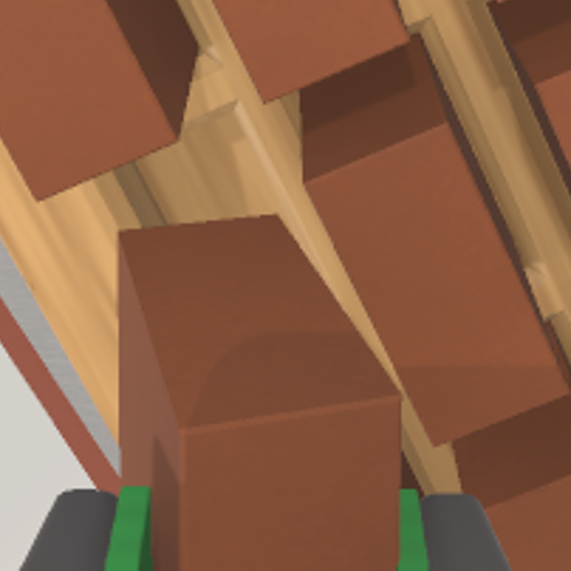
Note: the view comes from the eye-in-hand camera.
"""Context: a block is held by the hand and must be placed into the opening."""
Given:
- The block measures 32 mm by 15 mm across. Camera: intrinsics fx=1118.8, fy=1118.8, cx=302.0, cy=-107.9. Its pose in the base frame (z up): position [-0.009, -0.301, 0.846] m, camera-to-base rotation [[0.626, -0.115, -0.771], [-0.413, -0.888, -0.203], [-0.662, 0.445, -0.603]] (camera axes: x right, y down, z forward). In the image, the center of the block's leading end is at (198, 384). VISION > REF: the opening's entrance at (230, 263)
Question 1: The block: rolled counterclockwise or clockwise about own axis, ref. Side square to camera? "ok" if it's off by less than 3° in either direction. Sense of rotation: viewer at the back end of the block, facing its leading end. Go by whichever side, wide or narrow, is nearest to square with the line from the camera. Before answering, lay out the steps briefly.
Across its leading end, its midline runs from (118, 396) to (275, 373)
Square to the camera, that would run from (122, 420) to (272, 350)
So it's rolled about 18° clockwise
So: Clockwise
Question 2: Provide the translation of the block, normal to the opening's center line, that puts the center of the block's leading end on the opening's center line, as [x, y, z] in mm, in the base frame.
[0.0, -3.7, 0.0]
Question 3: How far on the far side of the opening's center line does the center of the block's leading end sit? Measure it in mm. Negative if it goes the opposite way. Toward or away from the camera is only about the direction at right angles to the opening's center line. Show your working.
Leading end at (198, 384), opening at (230, 263)
Gap along the axis ≈ 26.9 mm
Pushed straight in, it lands at (216, 237)
Its miss has a component of 24.7 px closer to the camera
Scale that way ≈ 7.7 px/mm
Offset = 24.7 / 7.7 = 3.2 mm
So: -3.2
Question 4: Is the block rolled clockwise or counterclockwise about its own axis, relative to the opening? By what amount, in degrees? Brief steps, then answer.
Across its leading end, its midline runs from (118, 396) to (275, 373)
Matched to the opening, that would run from (126, 428) to (268, 342)
So it's rolled about 26° clockwise
So: Clockwise, 26°
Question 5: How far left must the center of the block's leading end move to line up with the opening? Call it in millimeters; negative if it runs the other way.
-1.9
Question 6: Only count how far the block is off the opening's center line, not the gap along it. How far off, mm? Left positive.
1.9 mm
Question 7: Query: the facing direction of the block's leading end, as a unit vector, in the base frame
[-0.90, 0.01, -0.44]
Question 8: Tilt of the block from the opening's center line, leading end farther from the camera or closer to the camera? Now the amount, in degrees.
Farther, 8°
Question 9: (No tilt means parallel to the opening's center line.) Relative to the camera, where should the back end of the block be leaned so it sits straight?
Away from the camera
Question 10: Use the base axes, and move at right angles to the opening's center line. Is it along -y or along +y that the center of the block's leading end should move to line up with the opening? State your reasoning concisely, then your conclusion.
Move right ≈ 1.9 mm, along [0.58, -0.51, -0.63]
Move farther from the camera ≈ 3.2 mm, along [-0.34, -0.86, 0.38]
y: 1.9 × -0.51 + 3.2 × -0.86 = -3.7 mm
So: -y
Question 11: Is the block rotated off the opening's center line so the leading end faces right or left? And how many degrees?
Left, 15°
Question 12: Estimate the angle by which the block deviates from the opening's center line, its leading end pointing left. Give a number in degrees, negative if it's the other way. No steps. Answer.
15
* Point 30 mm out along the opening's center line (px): (213, 439)
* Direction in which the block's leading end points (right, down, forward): [-0.28, -0.10, 0.95]
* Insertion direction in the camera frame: [-0.01, -0.22, 0.98]
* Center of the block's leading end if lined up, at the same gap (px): (216, 416)
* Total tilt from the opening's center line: 17°
